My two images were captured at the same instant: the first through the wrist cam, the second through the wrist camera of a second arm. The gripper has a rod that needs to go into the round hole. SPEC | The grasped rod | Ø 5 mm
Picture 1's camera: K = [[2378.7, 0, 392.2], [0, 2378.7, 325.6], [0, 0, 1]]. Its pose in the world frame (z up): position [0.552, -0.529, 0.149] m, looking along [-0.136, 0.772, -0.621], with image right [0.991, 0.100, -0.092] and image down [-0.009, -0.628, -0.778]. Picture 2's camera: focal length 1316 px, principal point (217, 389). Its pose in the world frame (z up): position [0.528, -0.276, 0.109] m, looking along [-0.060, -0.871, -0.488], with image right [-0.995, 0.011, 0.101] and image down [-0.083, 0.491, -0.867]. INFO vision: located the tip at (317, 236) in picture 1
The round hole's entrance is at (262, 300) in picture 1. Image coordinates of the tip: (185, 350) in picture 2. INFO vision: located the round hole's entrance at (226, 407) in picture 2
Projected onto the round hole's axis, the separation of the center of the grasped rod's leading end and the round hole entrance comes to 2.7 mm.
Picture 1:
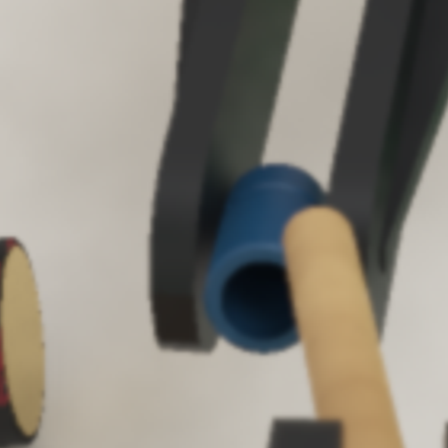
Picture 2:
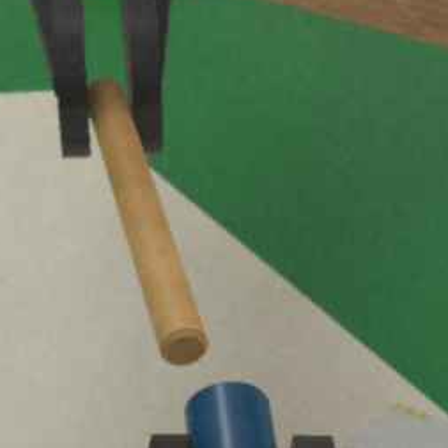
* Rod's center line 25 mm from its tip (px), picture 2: (140, 209)
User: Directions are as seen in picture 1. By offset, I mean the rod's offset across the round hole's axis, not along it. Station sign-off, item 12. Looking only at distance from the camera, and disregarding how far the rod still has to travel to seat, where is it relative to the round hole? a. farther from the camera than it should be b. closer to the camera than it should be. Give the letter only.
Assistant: b
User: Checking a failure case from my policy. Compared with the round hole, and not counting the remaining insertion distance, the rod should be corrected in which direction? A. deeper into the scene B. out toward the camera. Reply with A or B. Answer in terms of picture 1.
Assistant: A
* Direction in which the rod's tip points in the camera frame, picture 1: [-0.12, -0.44, 0.89]
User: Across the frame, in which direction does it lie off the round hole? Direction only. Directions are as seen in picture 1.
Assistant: right
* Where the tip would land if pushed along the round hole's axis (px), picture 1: (318, 225)
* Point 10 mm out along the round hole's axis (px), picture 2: (217, 335)
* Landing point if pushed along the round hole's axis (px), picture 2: (187, 371)
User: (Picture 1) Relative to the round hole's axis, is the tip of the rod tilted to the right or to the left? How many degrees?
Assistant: 8° left
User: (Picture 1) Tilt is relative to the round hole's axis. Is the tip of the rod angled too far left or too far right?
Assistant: Too far left
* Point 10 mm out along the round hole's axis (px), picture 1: (254, 346)
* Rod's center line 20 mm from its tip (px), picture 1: (343, 360)
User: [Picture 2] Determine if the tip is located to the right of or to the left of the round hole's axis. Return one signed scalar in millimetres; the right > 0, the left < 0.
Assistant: -3.5
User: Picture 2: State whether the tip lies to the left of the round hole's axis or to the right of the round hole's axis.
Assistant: Left
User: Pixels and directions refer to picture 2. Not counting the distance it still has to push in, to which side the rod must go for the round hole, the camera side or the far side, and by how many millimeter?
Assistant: To the far side, 6.3 mm.
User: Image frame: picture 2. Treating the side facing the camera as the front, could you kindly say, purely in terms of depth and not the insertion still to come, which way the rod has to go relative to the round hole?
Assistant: Toward the back
